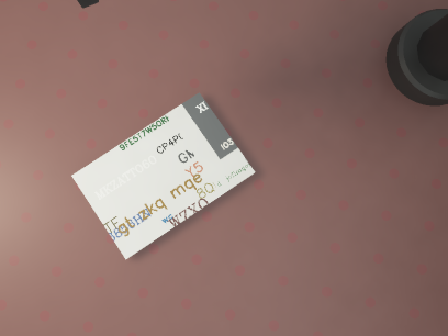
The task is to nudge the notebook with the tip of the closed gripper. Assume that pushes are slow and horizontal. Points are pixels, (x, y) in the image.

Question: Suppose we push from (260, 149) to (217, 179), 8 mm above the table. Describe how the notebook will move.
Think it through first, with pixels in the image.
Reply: In the image, it goes mostly left.
The center of mass is at (163, 174).
The push's line passes below the center of mass.
Pushing left, below the center of mass, turns it clockwise.
Answer: It slides, and turns clockwise by about 10° (seen from above).
